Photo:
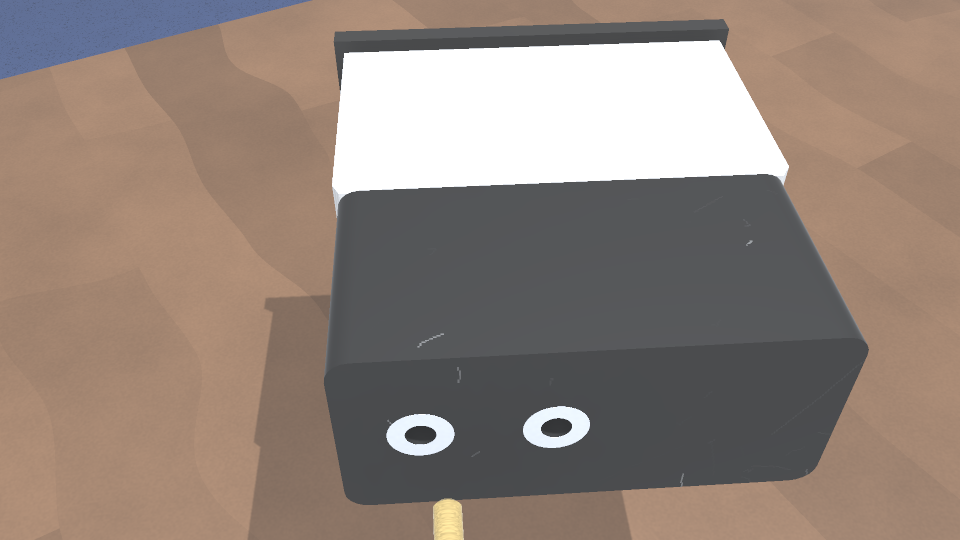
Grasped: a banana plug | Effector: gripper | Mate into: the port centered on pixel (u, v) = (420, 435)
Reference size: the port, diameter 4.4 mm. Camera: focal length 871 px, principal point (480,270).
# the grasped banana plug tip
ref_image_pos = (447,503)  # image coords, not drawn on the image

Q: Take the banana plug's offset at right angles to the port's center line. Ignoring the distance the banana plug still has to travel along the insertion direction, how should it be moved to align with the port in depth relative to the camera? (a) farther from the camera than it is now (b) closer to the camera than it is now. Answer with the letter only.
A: b
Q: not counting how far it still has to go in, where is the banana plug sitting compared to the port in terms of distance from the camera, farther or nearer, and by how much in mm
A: farther, 6.7 mm
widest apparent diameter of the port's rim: 32 px
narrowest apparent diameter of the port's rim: 19 px
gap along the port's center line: 6.9 mm
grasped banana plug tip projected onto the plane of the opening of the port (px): (445,462)
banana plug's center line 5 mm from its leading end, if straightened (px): (448,536)
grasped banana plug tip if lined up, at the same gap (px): (421,477)
